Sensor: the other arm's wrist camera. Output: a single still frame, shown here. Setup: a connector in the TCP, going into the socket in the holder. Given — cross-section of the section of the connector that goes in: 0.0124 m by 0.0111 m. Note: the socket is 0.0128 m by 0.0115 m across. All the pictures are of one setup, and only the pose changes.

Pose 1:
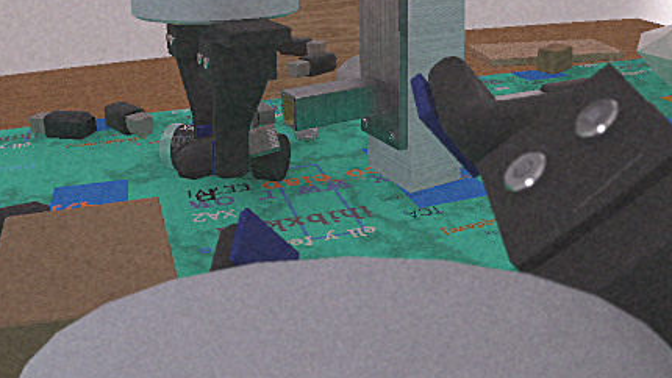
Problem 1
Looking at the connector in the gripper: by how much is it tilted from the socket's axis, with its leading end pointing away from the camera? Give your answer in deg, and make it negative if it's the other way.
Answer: -17
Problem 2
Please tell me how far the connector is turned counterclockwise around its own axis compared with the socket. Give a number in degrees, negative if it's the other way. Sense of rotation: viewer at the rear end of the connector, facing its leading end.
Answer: 21
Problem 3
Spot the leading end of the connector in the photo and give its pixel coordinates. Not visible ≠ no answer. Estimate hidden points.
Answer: (276, 136)
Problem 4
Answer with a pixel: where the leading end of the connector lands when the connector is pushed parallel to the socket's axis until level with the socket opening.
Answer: (292, 133)
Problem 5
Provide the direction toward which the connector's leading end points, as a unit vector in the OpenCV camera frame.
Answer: [0.95, -0.26, 0.15]
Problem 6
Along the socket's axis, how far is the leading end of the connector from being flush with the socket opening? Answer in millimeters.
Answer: 7 mm

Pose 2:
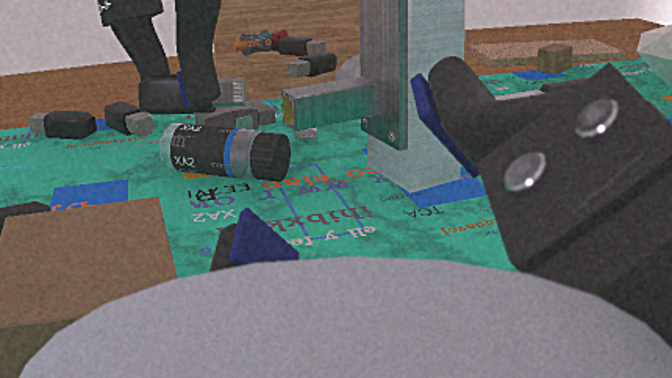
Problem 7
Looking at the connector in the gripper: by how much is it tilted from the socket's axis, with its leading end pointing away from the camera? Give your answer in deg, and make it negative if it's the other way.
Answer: -26
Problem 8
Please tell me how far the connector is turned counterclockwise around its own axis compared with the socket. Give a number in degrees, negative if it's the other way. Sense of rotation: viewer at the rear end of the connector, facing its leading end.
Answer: 15
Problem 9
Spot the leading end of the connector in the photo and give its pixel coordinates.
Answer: (244, 91)
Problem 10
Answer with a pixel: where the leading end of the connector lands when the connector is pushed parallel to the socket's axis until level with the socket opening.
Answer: (286, 84)
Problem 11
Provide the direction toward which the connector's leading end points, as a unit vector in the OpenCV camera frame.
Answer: [1.00, -0.03, -0.01]
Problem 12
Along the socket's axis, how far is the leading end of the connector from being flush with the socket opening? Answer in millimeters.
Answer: 20 mm

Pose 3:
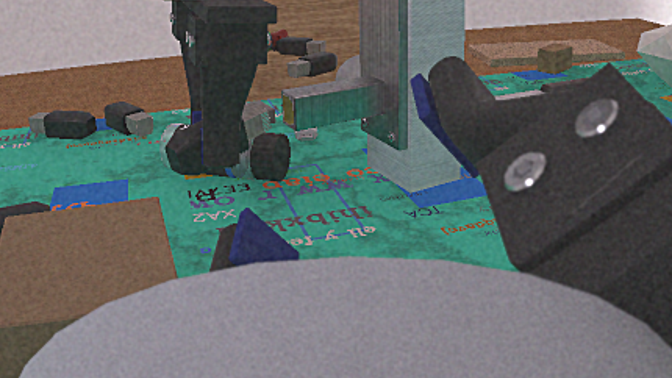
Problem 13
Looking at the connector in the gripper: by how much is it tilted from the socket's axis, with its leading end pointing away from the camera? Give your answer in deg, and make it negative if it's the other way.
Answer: 11
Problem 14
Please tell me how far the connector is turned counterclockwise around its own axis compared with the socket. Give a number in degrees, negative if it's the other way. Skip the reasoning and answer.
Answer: 0
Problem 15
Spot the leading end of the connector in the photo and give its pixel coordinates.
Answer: (262, 117)
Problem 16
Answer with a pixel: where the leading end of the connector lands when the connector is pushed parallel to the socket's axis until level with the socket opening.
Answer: (290, 112)
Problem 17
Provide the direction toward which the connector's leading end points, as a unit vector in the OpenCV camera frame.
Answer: [0.73, -0.37, 0.58]
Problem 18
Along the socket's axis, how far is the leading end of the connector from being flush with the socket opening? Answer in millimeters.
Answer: 13 mm

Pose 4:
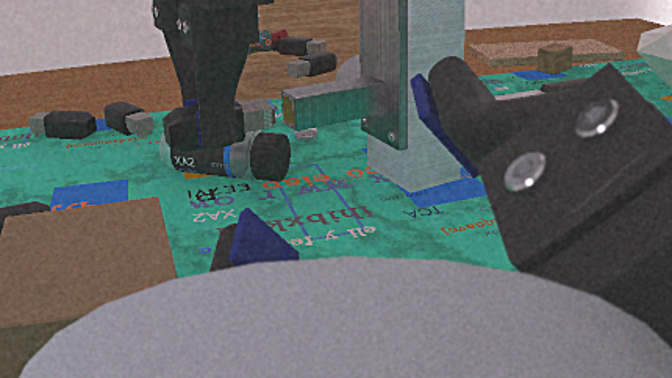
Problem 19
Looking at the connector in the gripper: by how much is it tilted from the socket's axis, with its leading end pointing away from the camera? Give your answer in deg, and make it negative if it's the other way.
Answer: 0
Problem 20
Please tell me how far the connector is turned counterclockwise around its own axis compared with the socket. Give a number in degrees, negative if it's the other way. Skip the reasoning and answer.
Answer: 0
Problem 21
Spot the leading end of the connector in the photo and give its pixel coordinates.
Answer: (268, 114)
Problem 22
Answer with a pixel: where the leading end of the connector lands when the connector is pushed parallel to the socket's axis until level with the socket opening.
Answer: (288, 110)
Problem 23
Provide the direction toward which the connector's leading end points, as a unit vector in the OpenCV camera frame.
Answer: [0.89, -0.16, 0.42]
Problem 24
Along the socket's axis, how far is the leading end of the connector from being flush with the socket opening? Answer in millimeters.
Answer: 10 mm

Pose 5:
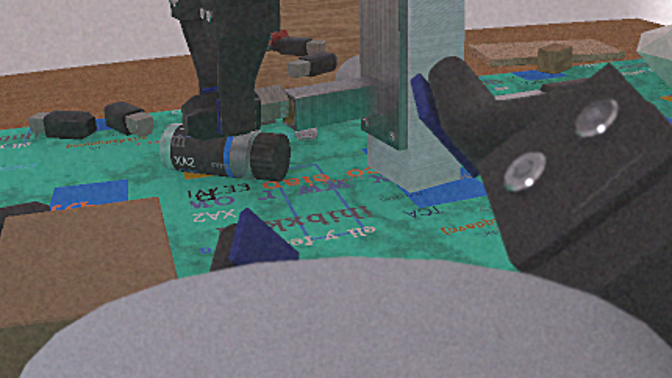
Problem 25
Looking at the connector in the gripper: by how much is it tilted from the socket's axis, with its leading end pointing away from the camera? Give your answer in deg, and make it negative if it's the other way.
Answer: -2
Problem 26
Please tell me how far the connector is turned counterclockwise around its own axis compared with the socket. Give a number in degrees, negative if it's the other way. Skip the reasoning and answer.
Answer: -14
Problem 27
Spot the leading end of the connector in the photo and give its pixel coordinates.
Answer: (284, 102)
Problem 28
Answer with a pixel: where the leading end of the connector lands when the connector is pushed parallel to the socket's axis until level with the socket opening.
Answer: (285, 102)
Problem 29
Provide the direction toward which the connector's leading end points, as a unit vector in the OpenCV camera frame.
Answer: [0.90, -0.17, 0.40]
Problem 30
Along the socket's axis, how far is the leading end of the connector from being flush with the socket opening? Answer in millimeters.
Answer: 0 mm

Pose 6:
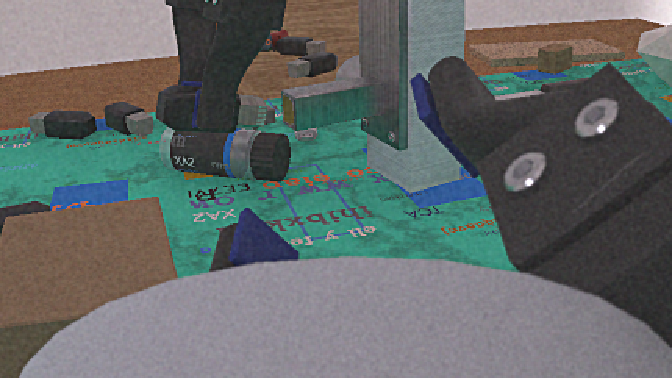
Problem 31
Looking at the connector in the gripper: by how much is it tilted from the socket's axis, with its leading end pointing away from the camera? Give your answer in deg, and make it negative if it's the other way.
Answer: 8
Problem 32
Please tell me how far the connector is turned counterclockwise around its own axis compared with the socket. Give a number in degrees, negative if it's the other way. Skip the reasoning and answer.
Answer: 0
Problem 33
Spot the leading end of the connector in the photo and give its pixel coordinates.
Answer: (260, 112)
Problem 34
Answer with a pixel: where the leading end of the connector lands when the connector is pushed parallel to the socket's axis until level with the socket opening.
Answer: (288, 107)
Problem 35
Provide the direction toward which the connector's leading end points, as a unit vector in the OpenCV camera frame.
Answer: [0.84, 0.06, 0.54]
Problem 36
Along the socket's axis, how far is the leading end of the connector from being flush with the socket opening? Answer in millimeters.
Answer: 13 mm

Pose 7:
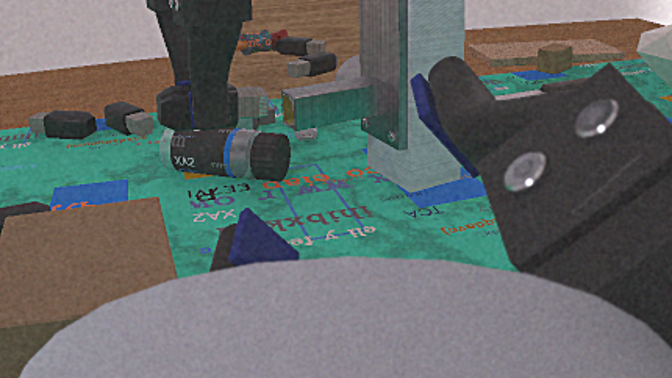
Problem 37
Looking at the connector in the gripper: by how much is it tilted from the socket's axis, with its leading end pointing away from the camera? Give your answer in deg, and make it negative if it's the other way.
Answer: -1
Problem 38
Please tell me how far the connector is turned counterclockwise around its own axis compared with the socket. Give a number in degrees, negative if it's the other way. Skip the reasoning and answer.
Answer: 2
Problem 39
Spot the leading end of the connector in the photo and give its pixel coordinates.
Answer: (264, 102)
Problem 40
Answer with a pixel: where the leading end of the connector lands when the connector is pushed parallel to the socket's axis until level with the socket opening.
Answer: (290, 98)
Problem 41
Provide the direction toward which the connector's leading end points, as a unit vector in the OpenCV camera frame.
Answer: [0.92, -0.06, 0.40]
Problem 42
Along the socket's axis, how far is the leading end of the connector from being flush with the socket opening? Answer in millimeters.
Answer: 12 mm
